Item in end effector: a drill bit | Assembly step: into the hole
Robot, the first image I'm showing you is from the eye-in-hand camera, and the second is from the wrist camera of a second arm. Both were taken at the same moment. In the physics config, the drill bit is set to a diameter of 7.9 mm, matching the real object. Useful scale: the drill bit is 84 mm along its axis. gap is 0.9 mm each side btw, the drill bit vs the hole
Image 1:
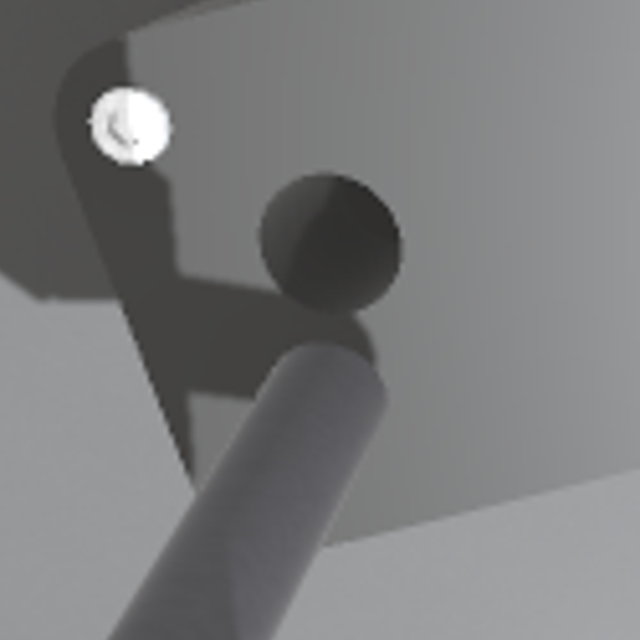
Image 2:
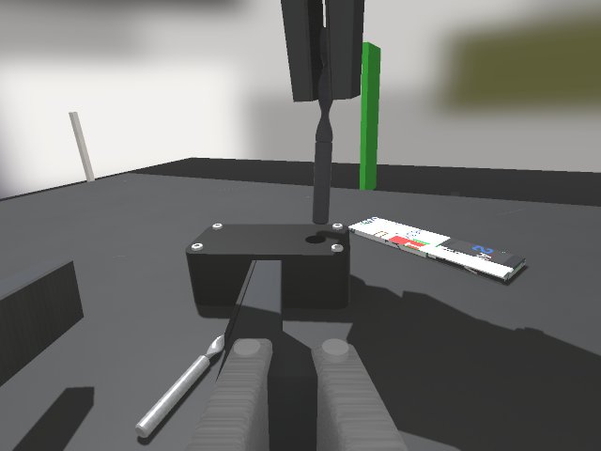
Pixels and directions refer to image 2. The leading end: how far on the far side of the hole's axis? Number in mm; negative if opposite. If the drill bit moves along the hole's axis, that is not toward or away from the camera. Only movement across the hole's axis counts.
9
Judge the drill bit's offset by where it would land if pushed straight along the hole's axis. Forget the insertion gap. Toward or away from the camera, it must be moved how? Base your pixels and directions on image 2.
Toward the camera
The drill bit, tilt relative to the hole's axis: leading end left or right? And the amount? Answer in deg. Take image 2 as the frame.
Left, 4 degrees
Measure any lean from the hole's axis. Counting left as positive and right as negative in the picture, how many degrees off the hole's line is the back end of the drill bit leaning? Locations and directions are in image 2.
-4°
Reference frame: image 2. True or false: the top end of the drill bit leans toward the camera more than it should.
False
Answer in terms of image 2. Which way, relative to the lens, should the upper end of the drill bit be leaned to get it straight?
Toward the lens
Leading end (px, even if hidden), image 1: [331, 391]
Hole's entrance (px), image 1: [330, 244]
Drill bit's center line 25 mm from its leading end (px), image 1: [221, 588]
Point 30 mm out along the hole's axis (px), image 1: [188, 369]
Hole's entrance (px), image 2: [315, 239]
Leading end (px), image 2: [320, 223]
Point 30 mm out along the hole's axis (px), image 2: [313, 174]
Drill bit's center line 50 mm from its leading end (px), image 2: [325, 113]
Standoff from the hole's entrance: 5 mm
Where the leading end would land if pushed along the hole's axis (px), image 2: [320, 232]
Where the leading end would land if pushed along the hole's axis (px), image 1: [349, 371]
